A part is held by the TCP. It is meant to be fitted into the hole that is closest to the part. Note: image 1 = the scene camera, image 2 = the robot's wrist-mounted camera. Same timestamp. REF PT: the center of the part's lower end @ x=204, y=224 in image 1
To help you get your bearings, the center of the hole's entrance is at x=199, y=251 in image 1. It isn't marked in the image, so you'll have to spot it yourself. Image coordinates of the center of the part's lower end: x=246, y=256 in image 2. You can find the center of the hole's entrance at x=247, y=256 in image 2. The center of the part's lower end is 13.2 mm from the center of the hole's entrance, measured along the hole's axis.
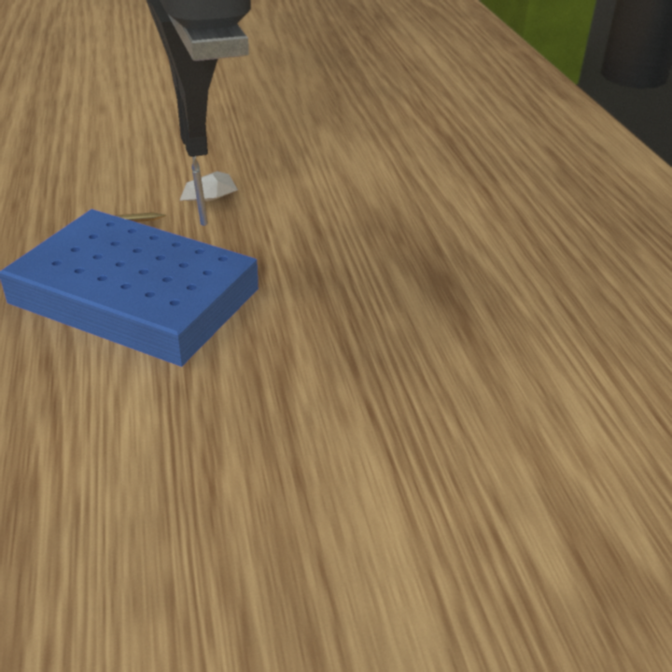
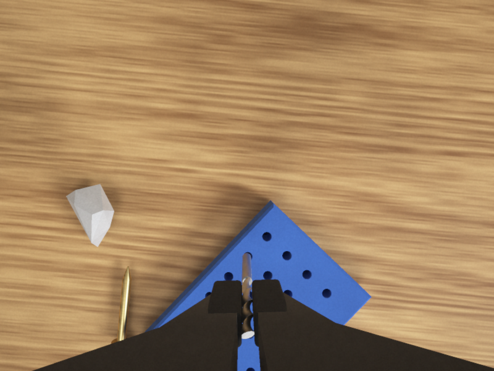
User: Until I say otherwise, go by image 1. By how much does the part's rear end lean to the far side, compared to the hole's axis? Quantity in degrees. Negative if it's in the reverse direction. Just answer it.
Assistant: 0
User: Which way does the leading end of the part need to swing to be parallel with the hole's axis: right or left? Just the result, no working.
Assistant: Left
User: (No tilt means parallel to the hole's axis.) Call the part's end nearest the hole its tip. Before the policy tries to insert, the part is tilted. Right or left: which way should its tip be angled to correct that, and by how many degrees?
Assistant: Left, 3 degrees
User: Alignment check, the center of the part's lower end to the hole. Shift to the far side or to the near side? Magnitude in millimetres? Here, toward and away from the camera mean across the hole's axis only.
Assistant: Near side, 1.0 mm
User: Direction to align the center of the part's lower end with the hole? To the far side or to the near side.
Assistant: Near side
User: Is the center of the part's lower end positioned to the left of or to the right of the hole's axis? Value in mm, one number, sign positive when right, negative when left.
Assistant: 3.2
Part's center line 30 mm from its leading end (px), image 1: x=194, y=161
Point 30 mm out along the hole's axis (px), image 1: x=193, y=191
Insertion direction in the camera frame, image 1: [-0.03, 0.78, 0.63]
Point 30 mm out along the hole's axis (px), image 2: x=248, y=278
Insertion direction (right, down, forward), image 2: [-0.01, -0.04, 1.00]
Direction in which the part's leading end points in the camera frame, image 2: [-0.01, -0.10, 1.00]
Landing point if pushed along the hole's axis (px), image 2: x=246, y=249
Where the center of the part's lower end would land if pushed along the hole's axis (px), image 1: x=206, y=249
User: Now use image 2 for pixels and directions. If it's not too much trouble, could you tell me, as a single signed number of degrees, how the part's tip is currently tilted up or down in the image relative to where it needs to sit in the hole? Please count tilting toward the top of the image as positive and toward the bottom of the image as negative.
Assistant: +3°
